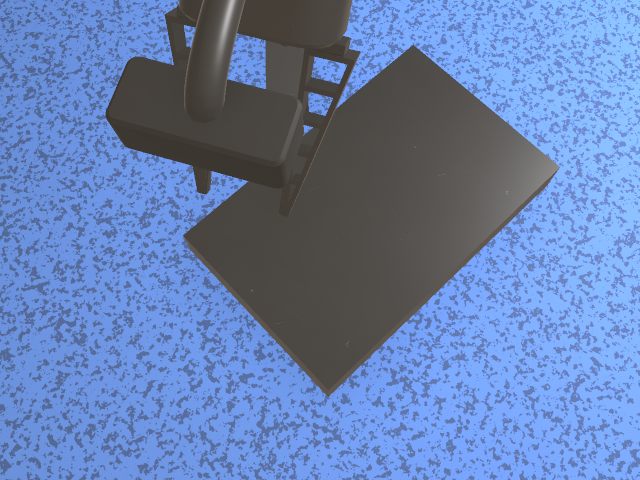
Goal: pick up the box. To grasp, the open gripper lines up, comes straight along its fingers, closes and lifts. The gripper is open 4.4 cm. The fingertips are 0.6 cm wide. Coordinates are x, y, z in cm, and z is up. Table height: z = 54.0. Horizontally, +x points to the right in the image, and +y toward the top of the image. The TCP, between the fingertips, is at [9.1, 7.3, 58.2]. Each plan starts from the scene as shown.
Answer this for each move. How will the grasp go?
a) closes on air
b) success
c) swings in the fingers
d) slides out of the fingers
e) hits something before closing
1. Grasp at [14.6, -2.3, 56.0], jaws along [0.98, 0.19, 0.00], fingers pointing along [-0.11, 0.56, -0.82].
d
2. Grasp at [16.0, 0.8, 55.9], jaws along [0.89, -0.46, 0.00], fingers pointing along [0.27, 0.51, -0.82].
e
